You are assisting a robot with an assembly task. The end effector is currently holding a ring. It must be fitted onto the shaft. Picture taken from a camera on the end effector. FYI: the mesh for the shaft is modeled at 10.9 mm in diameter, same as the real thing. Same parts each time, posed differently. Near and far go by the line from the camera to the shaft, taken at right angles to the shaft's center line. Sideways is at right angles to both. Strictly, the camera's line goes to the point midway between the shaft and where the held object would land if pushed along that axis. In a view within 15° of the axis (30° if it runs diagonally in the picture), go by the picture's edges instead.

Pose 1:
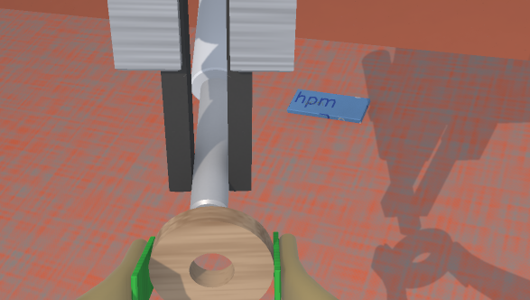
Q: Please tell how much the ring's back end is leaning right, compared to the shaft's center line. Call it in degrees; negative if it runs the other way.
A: -2.2
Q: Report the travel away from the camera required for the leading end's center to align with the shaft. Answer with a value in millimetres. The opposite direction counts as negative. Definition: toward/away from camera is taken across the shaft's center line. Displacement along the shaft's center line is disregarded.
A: 0
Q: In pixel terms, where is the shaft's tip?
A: (208, 213)
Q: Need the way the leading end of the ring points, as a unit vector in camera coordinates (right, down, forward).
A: [-0.08, -0.45, 0.89]

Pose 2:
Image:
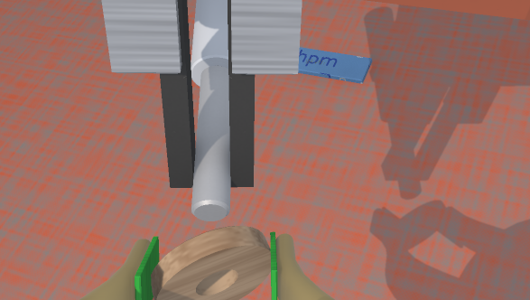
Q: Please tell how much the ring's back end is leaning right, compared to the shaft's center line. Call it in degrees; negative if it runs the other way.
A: +20.8
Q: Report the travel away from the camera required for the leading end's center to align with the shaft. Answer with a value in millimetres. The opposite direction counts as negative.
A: -3
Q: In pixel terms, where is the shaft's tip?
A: (210, 213)
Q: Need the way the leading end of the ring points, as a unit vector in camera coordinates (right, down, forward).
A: [-0.43, -0.69, 0.59]

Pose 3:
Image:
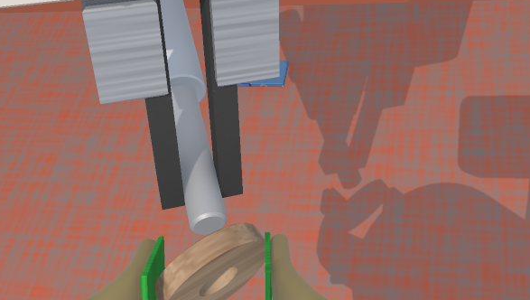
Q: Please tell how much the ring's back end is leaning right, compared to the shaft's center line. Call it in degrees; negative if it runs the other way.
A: +18.9
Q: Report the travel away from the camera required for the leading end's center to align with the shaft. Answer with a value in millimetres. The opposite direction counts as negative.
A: +3
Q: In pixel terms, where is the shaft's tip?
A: (209, 225)
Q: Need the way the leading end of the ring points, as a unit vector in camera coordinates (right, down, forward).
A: [-0.59, -0.67, 0.44]

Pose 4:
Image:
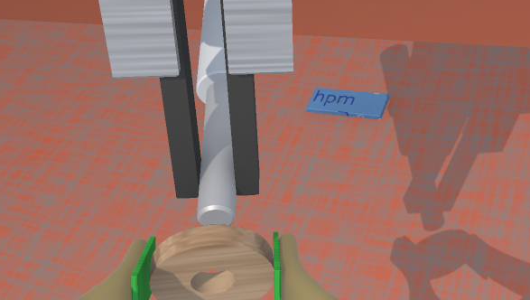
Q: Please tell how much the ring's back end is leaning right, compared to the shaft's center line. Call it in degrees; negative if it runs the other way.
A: +3.8
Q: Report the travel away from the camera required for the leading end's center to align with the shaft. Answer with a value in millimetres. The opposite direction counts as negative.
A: -2
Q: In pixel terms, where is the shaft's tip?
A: (216, 219)
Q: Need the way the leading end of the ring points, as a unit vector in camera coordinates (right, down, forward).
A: [-0.15, -0.66, 0.73]

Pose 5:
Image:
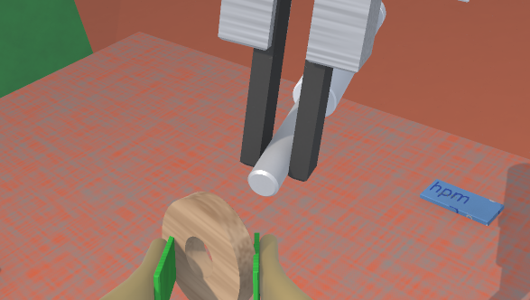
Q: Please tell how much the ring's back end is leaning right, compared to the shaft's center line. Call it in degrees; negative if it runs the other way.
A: -27.3
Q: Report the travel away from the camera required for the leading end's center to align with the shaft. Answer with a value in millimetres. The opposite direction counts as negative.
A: +8
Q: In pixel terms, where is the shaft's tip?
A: (262, 185)
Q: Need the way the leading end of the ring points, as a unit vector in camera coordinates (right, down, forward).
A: [0.65, -0.21, 0.73]

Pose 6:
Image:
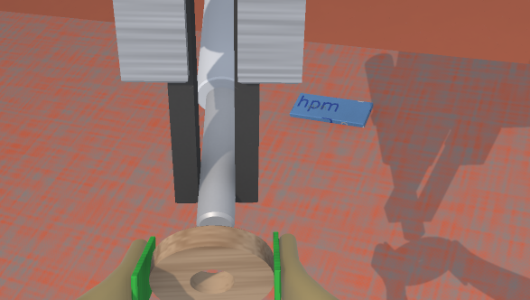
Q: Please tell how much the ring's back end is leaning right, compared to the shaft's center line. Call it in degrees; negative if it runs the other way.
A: 0.0
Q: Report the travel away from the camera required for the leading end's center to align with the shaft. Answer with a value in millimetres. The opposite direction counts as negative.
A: 0
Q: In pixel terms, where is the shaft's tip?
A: (215, 226)
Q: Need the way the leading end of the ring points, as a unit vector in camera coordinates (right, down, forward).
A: [-0.08, -0.67, 0.74]

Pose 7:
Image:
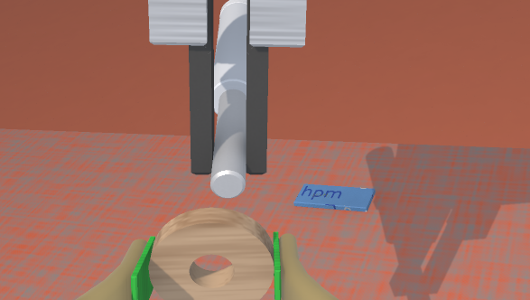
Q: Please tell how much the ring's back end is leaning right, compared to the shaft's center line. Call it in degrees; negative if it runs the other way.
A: -0.8
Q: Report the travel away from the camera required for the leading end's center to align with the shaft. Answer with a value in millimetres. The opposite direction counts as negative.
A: -1
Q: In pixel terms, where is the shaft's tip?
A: (227, 186)
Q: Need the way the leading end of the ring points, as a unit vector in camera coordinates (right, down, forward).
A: [-0.08, -0.47, 0.88]
